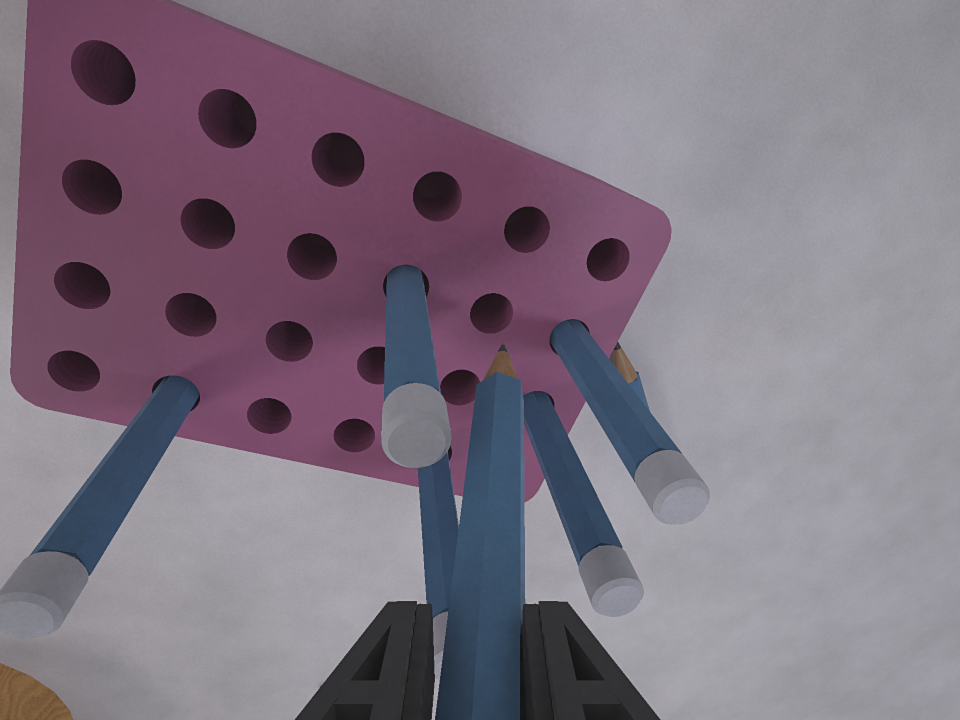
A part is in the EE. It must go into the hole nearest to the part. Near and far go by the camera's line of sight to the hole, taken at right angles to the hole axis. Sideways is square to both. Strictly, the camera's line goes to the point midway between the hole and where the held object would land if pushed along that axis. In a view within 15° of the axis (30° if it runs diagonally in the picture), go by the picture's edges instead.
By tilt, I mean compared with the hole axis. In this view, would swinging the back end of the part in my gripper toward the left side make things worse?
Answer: Yes
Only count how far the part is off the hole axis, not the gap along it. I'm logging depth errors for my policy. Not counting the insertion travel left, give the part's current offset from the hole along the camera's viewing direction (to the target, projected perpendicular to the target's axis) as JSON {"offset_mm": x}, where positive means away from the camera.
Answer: {"offset_mm": -1}
